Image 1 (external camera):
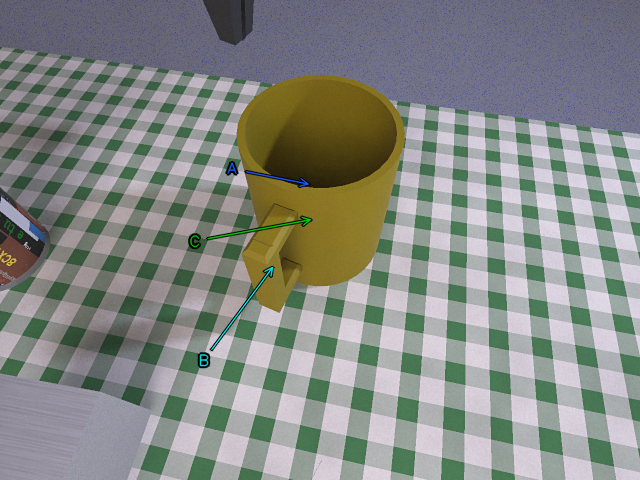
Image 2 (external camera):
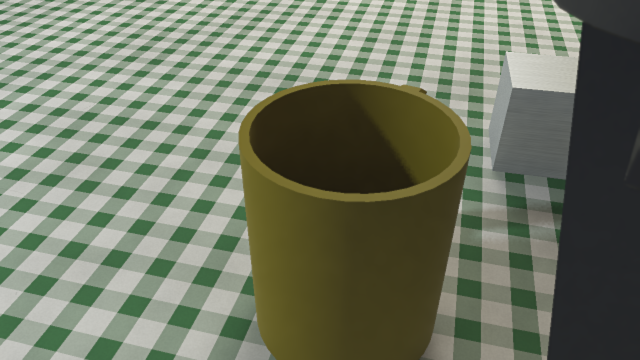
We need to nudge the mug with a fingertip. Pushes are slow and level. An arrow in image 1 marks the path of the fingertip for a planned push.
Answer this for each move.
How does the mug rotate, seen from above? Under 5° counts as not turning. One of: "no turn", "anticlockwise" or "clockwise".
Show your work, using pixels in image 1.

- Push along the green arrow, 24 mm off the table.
Center of mass: (315, 204)
Path: (207, 238) to (310, 219)
The line of the push goes through the center of mass.
That leaves almost no lever to turn it.
Answer: no turn
